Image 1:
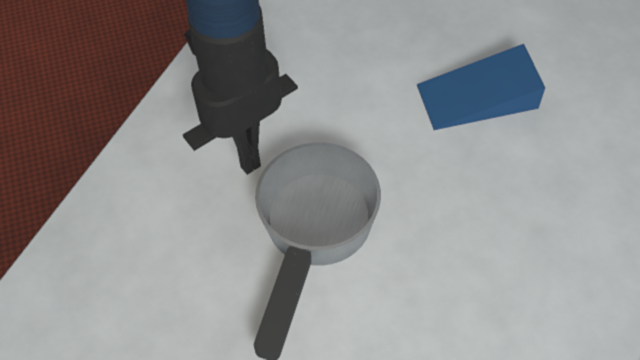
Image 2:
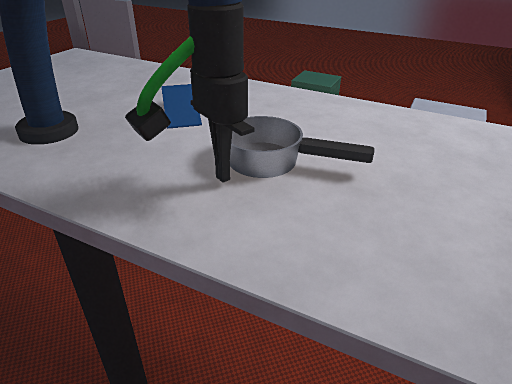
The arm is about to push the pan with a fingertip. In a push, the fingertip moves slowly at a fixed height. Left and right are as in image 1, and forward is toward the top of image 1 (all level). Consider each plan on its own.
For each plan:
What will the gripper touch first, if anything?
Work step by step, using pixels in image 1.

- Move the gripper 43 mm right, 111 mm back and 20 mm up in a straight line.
Path of the gripper's tip: (250, 166) to (292, 259)
Height above the table: 9 mm to 29 mm
After 25 mm, a finger hits the pan at (266, 163).
Answer: The pan

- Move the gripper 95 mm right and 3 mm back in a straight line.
Path of the gripper's tip: (250, 166) to (348, 168)
Height above the table: 9 mm to 9 mm
After 31 mm, a finger hits the pan at (278, 155).
Answer: The pan
